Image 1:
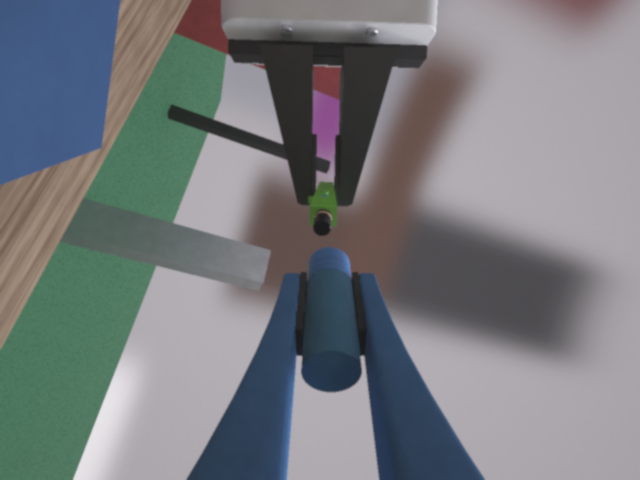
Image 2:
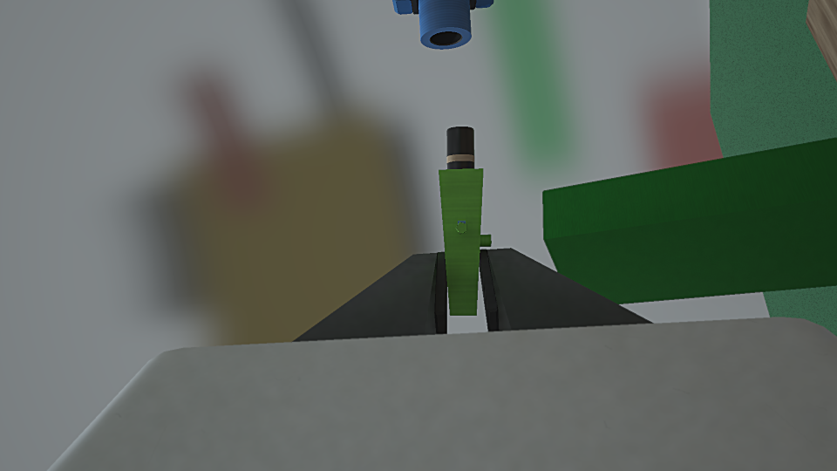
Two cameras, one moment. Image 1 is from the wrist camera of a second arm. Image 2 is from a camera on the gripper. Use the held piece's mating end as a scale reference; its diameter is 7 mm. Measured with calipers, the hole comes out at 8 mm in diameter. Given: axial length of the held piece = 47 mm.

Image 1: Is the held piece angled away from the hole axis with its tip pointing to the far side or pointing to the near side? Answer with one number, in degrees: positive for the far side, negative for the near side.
-1
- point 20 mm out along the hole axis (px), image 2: (450, 115)
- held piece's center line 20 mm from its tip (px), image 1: (324, 207)
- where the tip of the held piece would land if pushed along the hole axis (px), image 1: (321, 262)
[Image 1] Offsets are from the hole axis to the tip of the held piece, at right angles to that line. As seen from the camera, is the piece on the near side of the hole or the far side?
near
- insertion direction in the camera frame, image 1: [0.00, 0.50, -0.86]
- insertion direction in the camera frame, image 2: [-0.05, -1.00, 0.05]
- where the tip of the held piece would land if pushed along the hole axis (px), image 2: (454, 36)
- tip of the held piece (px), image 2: (460, 129)
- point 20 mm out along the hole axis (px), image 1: (328, 235)
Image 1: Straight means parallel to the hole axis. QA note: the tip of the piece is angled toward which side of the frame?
Left
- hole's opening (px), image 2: (445, 38)
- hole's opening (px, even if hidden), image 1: (328, 264)
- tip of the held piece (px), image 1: (322, 228)
